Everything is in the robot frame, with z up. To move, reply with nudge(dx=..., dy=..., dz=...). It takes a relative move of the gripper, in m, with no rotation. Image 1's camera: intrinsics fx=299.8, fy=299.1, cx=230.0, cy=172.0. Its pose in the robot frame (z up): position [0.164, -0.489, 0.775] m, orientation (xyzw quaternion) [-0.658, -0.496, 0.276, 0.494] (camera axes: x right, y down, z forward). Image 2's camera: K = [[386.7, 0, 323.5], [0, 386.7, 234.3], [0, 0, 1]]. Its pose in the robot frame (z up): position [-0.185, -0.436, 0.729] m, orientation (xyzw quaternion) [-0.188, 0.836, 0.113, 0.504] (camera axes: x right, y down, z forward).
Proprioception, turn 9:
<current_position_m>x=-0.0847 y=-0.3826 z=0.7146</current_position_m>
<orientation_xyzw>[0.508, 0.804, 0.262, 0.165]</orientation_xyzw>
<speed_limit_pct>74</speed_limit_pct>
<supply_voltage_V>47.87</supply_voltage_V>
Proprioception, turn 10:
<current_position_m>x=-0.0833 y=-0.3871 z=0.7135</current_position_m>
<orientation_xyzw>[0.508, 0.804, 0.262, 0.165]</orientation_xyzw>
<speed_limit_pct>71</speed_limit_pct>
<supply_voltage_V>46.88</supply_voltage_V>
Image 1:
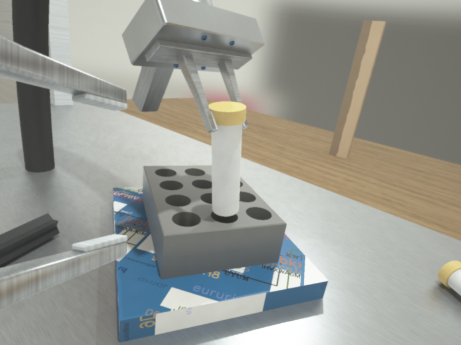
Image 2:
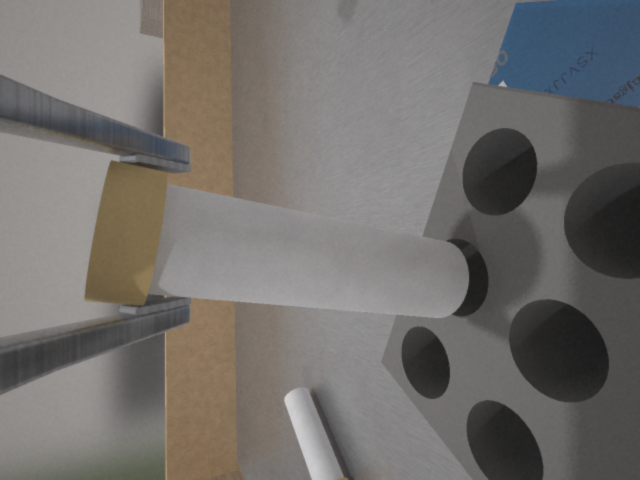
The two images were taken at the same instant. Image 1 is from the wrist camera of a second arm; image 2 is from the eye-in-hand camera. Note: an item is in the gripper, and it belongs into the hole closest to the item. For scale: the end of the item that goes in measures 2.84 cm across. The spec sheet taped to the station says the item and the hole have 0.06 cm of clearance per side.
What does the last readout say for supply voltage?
46.88 V
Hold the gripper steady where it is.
nudge(dx=0.0000, dy=0.0000, dz=0.0000)
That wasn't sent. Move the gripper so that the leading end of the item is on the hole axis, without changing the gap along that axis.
nudge(dx=0.0002, dy=-0.0003, dz=0.0000)
